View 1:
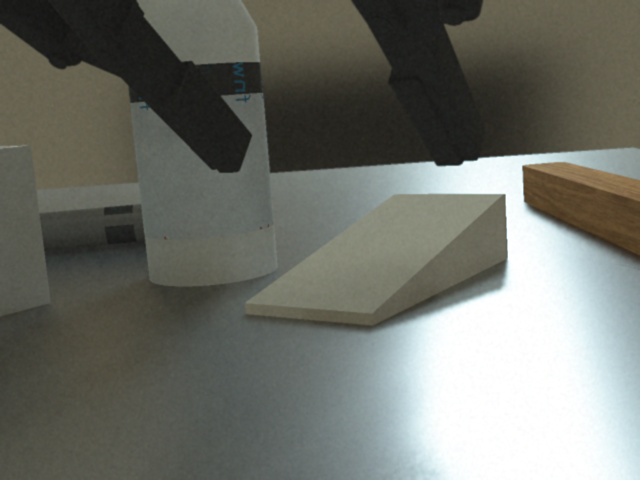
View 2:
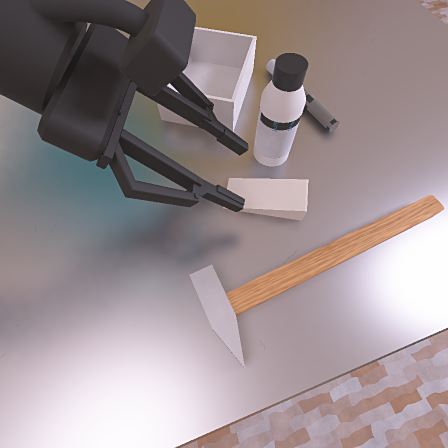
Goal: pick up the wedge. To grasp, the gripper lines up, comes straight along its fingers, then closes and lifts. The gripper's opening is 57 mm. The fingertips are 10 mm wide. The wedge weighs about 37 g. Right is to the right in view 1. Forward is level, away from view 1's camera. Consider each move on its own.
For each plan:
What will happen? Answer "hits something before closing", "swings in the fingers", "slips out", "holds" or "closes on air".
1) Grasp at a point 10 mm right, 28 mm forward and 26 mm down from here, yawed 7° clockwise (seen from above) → slips out
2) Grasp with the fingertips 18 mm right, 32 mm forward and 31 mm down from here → holds
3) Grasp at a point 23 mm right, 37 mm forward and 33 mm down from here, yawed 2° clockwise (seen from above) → holds
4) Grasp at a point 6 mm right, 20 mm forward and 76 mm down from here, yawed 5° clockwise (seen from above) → hits something before closing
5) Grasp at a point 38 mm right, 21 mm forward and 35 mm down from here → hits something before closing
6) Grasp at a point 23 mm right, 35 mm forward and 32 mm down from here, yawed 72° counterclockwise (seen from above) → hits something before closing
